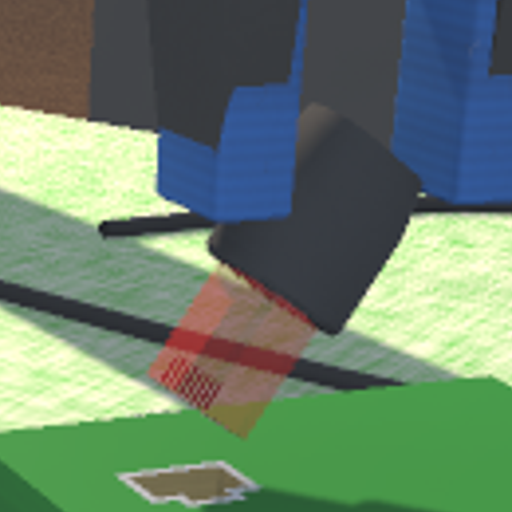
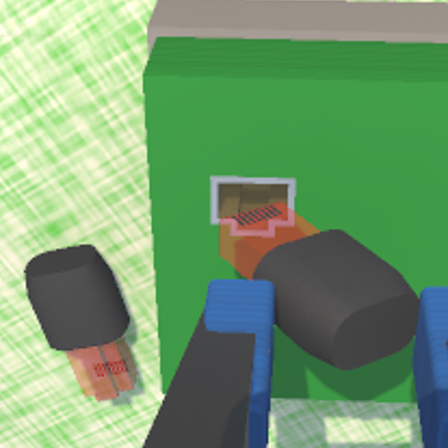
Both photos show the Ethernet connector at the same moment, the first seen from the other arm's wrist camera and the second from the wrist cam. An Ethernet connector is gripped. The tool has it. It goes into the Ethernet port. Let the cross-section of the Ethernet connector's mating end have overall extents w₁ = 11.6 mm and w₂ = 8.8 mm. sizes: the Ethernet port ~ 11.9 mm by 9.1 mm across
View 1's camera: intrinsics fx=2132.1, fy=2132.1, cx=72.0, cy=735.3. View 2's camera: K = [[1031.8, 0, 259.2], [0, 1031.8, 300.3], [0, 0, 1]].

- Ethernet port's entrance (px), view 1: (188, 481)
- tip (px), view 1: (194, 408)
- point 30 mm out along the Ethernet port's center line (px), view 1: (209, 219)
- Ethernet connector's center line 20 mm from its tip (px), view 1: (295, 255)
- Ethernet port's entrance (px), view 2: (252, 201)
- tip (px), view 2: (250, 227)
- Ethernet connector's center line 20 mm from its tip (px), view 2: (319, 284)
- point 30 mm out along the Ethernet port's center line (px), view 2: (241, 301)
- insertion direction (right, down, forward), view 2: [0.05, -0.56, 0.82]
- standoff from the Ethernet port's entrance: 8.8 mm
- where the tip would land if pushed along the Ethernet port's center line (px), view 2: (252, 201)
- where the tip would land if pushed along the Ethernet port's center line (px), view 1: (188, 481)
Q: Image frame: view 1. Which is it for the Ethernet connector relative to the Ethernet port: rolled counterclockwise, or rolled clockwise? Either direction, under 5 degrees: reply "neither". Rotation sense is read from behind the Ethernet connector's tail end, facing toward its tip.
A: neither
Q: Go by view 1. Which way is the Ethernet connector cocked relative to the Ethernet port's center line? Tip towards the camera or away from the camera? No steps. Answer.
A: towards
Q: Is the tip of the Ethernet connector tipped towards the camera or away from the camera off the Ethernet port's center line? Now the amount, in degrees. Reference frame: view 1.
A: 20 degrees towards
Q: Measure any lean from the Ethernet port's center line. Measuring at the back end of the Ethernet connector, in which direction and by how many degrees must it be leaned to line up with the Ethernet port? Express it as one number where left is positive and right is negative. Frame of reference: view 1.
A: +29°
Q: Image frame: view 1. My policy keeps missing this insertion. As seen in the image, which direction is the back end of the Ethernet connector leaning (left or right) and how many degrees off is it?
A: Right, 29 degrees
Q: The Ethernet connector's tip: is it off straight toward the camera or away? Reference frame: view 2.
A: Away, by 4°.
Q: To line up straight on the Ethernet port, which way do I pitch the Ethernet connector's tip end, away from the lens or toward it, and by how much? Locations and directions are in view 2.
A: Toward the lens, 4°
